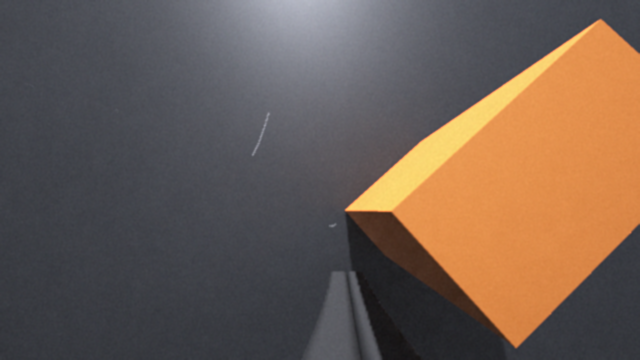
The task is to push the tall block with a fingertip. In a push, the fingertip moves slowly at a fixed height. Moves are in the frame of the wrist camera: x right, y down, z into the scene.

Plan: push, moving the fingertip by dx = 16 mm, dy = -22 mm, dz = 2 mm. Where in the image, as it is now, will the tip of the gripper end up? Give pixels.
[385, 231]

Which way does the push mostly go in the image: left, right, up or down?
up

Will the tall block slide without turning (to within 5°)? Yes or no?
Yes
